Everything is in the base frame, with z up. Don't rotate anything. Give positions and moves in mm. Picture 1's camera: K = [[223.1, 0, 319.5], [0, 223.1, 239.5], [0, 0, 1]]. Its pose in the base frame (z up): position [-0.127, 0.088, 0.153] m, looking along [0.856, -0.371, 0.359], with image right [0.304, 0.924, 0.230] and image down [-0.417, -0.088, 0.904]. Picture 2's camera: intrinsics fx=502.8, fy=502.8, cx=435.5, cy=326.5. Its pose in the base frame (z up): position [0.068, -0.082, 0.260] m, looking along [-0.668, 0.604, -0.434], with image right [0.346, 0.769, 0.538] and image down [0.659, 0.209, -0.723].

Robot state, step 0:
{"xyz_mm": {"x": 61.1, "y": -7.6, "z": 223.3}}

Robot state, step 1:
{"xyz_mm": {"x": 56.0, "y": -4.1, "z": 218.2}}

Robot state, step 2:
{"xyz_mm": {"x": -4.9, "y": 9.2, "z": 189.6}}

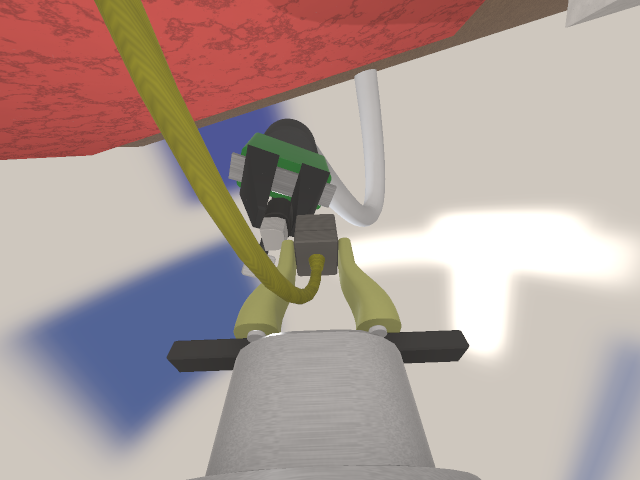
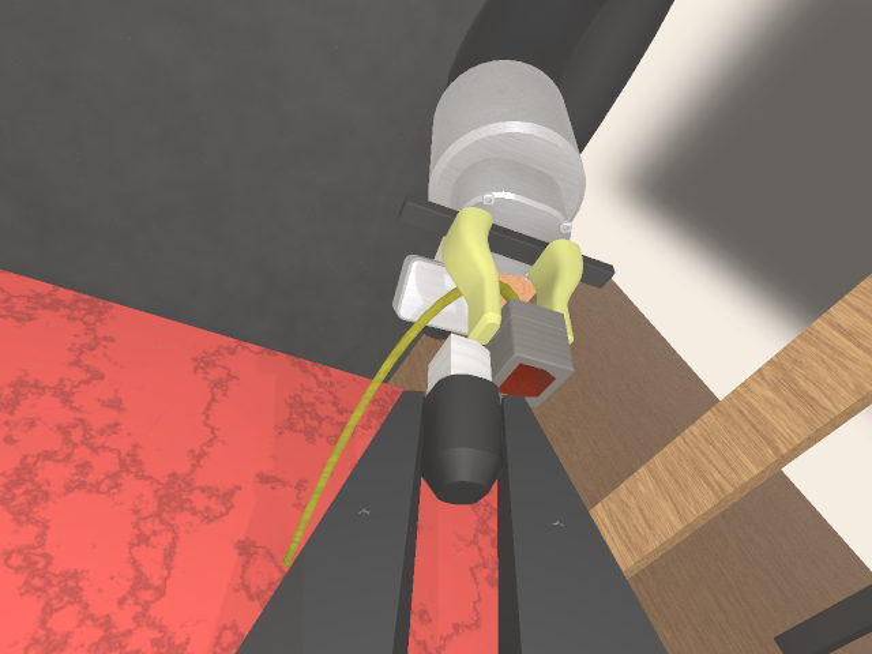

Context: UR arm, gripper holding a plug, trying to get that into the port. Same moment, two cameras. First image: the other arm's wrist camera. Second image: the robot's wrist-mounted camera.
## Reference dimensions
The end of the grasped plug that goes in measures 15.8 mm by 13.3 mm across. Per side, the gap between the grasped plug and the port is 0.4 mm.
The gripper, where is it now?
{"x": -4.9, "y": 9.2, "z": 189.6}

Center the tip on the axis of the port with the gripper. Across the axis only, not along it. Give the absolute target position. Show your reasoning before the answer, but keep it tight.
Now at {"x": -4.9, "y": 9.2, "z": 189.6}
Move by {"x": 7.0, "y": 25.7, "z": -1.1}
x: -4.9 + 7.0 = 2.1
y: 9.2 + 25.7 = 34.9
z: 189.6 - 1.1 = 188.5
Answer: {"x": 2.1, "y": 34.9, "z": 188.5}
